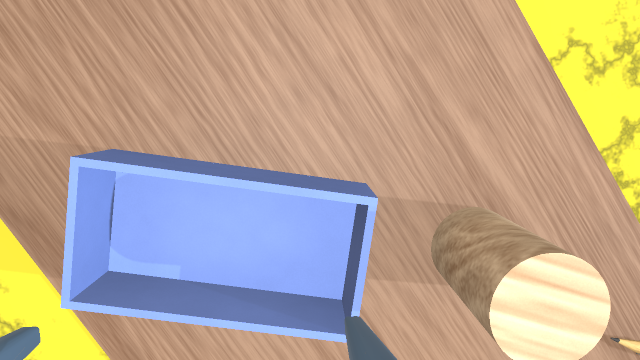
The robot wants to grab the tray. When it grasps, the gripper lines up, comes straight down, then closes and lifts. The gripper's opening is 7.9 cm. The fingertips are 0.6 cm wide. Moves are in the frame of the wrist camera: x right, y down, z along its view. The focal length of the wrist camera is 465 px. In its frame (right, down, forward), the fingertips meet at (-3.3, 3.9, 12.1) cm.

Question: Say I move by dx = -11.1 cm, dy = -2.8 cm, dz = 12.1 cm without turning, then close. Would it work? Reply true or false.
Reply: true

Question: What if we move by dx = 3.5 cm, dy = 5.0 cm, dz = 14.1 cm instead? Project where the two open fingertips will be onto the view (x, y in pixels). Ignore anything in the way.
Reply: (252, 339) and (393, 335)
